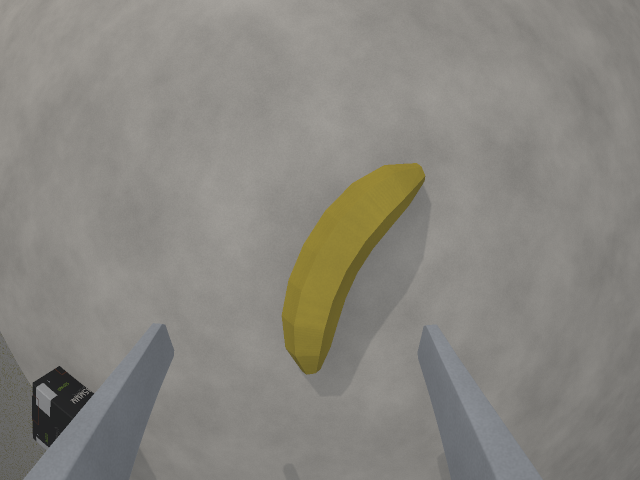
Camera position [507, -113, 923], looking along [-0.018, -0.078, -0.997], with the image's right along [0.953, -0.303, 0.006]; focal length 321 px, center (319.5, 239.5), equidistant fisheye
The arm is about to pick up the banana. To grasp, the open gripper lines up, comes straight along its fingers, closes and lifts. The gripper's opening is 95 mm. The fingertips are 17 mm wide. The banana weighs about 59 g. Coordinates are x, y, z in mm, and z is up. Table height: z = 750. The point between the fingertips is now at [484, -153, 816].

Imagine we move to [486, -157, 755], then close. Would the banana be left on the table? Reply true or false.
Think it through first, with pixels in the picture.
Open fingertips: [222, 304] and [392, 303]
Their height above the table: 5 mm
Way in: clear.
The fingers overlap it by 23 mm from their tips.
Width at the pads: 33 mm
Once gripped, the pads press on it about 10° from head-on.
Weight: about 59 g
Center of mass: [339, 263]
The pads can hold that.
Answer: false

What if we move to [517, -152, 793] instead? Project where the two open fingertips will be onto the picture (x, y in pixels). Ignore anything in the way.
[255, 297] and [469, 291]

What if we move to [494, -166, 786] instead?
[224, 333] and [426, 331]

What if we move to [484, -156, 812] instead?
[176, 340] and [418, 341]
